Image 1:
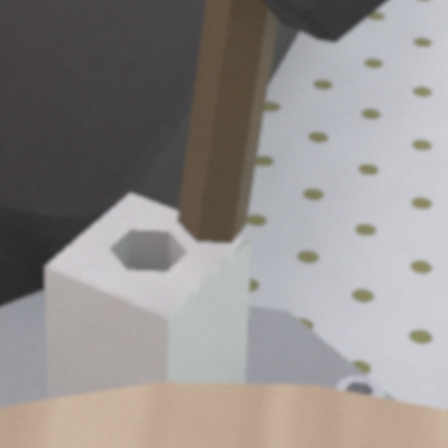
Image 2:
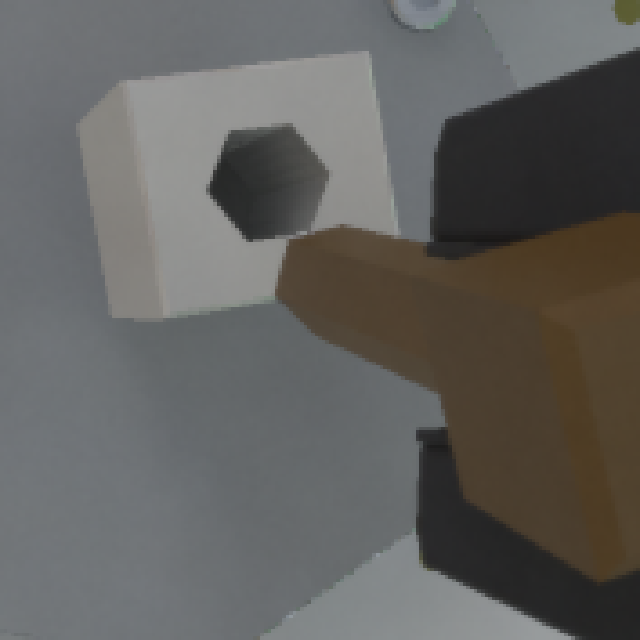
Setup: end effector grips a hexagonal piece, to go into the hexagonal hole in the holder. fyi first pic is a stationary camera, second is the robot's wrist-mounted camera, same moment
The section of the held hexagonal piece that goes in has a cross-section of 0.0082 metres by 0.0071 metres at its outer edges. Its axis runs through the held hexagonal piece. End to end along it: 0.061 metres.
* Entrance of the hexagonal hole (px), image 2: [269, 182]
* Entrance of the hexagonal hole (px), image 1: [148, 250]
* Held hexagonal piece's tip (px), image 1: [211, 223]
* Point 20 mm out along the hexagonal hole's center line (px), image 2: [333, 160]
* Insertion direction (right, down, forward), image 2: [-0.34, -0.04, 0.94]
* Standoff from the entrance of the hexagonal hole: 0.63 cm
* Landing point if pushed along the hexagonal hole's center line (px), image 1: [210, 265]

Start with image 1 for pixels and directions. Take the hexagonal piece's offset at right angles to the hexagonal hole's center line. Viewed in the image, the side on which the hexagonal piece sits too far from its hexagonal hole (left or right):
Right

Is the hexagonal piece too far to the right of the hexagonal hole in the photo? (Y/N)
Y
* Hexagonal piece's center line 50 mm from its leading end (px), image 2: [597, 373]

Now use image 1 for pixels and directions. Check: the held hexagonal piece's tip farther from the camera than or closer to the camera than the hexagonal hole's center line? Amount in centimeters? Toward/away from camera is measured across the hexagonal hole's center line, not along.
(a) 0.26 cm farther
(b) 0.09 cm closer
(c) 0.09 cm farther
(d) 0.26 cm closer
d

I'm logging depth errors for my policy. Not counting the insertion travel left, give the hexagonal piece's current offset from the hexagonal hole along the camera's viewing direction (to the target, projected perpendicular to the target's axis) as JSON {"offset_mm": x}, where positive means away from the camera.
{"offset_mm": -2.6}
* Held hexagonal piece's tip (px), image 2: [327, 279]

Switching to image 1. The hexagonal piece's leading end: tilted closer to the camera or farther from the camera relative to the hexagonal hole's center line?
Farther

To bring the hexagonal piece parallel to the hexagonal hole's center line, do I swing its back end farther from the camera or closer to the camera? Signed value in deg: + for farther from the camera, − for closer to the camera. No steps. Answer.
+3

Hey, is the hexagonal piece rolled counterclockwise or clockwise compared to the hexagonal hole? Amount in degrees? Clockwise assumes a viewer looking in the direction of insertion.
Counterclockwise, 6 deg

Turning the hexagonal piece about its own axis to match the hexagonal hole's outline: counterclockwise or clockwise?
Clockwise
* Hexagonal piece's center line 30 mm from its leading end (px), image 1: [241, 13]
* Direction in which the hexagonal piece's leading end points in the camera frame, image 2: [-0.35, -0.15, 0.92]
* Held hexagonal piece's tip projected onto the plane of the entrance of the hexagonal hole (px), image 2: [308, 281]
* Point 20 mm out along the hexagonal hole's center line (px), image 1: [149, 112]

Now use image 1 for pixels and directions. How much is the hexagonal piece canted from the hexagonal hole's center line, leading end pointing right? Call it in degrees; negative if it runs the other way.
-5

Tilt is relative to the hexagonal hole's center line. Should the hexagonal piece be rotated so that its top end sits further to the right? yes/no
no
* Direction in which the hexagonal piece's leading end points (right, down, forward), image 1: [-0.02, 0.83, 0.55]

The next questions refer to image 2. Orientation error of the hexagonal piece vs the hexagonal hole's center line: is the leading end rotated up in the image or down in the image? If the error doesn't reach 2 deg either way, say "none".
Up

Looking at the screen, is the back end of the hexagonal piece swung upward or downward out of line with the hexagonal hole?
downward

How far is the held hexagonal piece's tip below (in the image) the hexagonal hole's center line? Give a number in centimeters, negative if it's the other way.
+0.74

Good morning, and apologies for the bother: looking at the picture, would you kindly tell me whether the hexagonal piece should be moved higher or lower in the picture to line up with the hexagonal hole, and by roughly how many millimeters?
Higher, by 7.4 mm

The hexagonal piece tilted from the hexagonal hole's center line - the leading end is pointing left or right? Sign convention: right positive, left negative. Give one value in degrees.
-1
